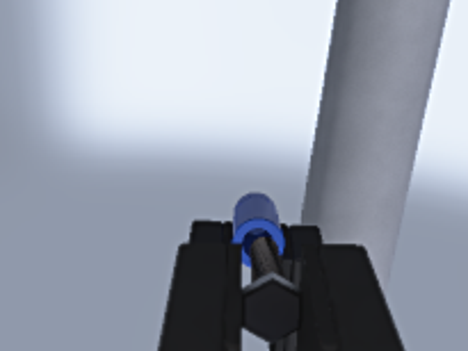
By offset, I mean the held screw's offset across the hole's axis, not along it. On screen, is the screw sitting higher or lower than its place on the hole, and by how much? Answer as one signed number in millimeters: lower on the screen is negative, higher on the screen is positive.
+1 mm

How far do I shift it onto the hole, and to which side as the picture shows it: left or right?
1 mm to the left
